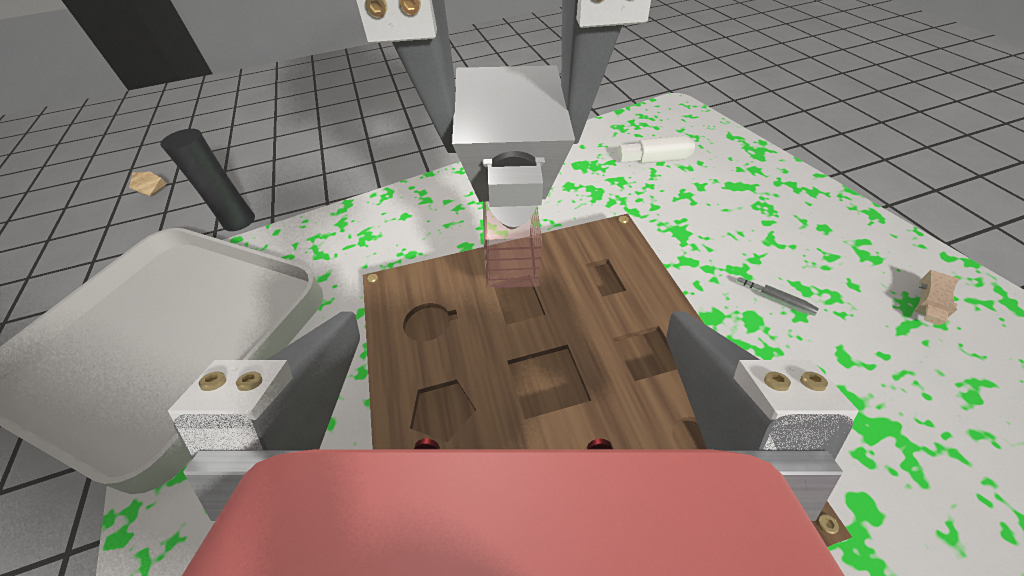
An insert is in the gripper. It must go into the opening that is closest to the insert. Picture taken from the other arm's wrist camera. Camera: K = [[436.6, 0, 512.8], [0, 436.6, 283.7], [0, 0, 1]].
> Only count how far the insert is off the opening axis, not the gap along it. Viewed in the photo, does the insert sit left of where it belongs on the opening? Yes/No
Yes
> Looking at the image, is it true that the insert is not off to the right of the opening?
Yes
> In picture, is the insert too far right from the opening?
No
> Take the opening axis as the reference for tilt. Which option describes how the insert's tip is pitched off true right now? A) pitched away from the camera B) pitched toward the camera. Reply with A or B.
A
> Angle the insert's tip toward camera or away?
toward
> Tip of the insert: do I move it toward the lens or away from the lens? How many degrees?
Toward the lens, 3°
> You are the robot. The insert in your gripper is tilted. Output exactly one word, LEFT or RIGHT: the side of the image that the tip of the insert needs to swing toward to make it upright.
RIGHT
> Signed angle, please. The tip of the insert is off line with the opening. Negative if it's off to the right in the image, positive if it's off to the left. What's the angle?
3°
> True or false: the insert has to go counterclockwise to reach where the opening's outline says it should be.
True.
